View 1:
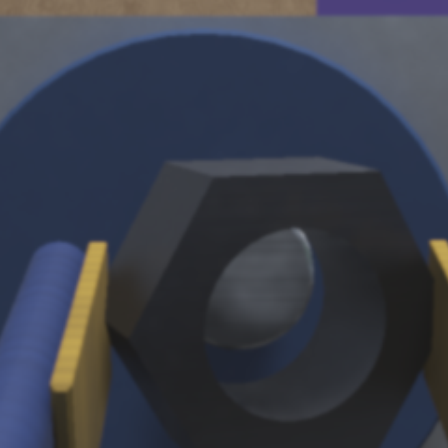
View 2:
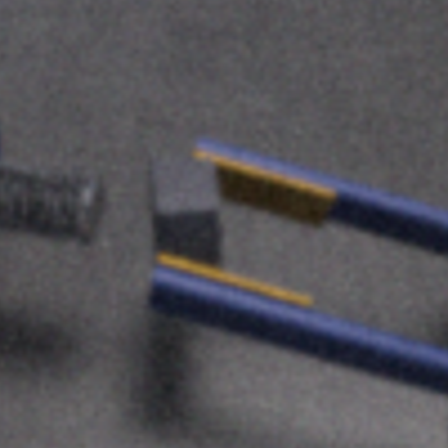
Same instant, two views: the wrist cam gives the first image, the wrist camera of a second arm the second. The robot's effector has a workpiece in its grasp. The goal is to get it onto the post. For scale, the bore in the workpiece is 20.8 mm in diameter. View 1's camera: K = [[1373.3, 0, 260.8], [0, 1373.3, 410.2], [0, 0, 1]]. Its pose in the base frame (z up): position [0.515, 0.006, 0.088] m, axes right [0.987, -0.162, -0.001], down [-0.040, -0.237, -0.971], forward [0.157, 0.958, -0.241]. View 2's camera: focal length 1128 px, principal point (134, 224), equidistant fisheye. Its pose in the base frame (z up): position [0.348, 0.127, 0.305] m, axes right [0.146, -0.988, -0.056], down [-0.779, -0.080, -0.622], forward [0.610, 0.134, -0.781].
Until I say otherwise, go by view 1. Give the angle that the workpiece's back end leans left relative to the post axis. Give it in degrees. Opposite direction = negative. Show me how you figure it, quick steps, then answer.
Leading end at (242, 297)
10 mm back along its center line: (273, 313)
If it were straight, that would be at (243, 312)
The difference has a component of 29.5 px right
At about 9.06 px/mm, that's 29.5 / 9.06 = 3.3 mm
Its back end leans asin(3.3 / 10) = 19° that way, so its leading end points left
Answer: -19
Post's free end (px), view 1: (239, 276)
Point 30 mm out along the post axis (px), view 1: (244, 317)
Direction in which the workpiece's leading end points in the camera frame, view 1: [-0.36, -0.25, 0.90]
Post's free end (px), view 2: (95, 212)
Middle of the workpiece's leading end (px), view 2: (153, 223)
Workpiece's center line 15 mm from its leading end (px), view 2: (207, 220)
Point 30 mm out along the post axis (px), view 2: (200, 232)
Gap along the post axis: 16.7 mm
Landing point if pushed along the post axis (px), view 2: (95, 212)
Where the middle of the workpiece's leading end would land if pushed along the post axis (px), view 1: (239, 276)
